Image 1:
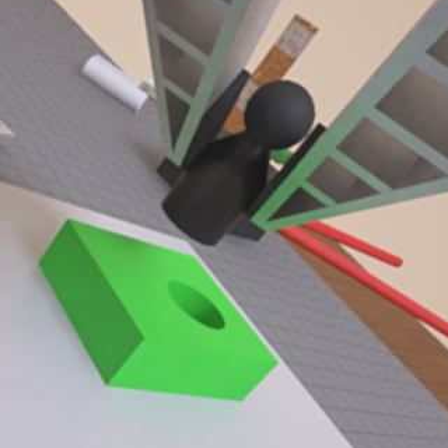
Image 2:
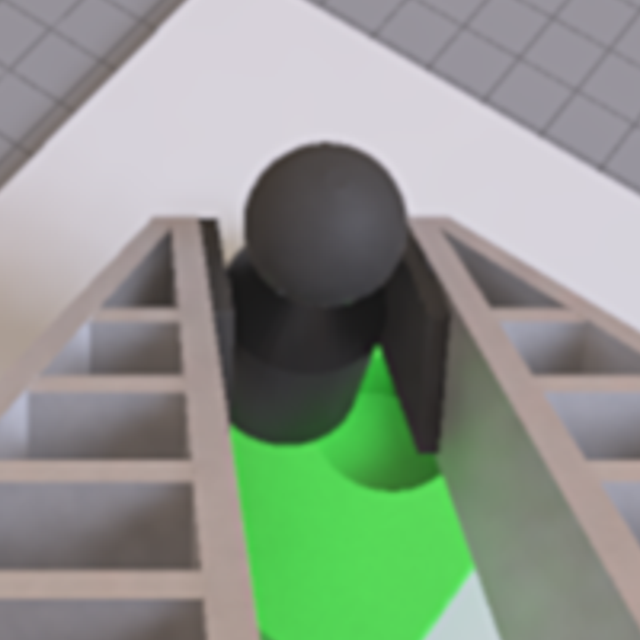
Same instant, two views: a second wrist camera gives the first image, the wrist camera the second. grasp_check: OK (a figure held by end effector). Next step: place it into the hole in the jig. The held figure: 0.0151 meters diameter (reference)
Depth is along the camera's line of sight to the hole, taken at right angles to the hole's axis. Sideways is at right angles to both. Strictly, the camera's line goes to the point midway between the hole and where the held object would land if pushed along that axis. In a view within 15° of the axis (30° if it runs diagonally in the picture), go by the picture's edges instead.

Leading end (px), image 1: [187, 224]
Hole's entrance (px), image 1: [196, 304]
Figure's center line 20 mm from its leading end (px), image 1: [249, 150]
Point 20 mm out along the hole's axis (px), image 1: [253, 236]
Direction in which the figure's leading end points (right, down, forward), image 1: [-0.54, 0.70, 0.46]
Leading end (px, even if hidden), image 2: [281, 378]
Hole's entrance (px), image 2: [386, 422]
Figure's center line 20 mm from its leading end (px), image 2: [310, 276]
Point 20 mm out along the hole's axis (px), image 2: [416, 333]
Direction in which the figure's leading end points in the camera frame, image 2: [-0.04, 0.49, 0.87]
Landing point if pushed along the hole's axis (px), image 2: [270, 437]
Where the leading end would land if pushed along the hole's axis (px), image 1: [150, 272]
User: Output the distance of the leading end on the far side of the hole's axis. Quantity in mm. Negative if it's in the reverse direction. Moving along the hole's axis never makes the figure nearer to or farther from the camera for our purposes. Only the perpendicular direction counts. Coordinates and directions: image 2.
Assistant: -5
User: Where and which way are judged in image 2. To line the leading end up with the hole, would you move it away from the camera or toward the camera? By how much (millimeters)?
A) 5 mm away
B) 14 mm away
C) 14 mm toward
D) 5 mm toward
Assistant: A
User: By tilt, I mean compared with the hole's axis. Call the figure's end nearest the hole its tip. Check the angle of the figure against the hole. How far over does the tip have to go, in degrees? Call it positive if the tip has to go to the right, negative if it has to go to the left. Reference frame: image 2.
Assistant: +2.2°
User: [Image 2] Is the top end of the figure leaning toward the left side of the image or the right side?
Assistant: Right side
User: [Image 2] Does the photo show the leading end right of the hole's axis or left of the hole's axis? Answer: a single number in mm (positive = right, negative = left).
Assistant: -11
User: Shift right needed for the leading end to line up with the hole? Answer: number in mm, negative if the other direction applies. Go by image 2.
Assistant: +11
